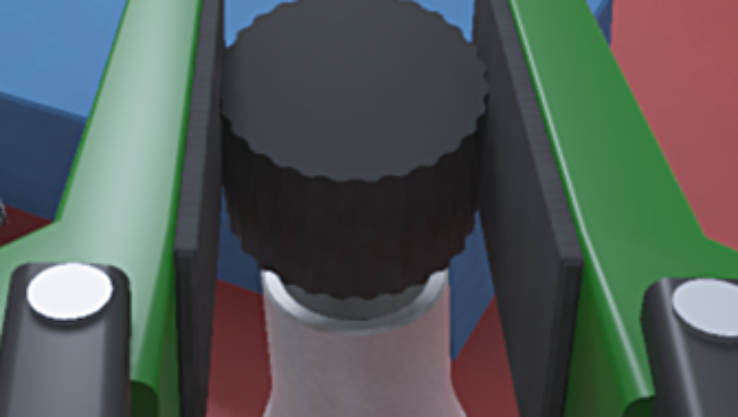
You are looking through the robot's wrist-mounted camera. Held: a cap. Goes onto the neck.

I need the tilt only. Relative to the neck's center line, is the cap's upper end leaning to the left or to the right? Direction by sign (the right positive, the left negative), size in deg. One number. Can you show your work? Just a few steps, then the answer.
Leading end at (349, 197)
10 mm back along its center line: (350, 119)
If it were straight, that would be at (344, 105)
The difference has a component of 5.1 px to the right
At about 11.93 px/mm, that's 5.1 / 11.93 = 0.4 mm
Its upper end leans asin(0.4 / 10) = 2° that way, so its leading end points to the left
=> 2
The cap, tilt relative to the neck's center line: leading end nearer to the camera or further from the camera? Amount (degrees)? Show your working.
If it were straight, the cap would be seen about 51° from end-on
It's seen about 41° from end-on
Its upper end leans 51 - 41 = 10° nearer to the camera, so its leading end points further from the camera
=> further, 10°
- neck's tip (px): (353, 266)
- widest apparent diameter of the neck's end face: 186 px
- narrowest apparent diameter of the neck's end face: 125 px
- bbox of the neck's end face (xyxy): [261, 207, 447, 332]
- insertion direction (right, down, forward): [0.11, 0.86, 0.50]
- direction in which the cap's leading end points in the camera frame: [0.08, 0.76, 0.65]
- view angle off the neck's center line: 48°
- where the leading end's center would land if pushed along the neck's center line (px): (353, 266)
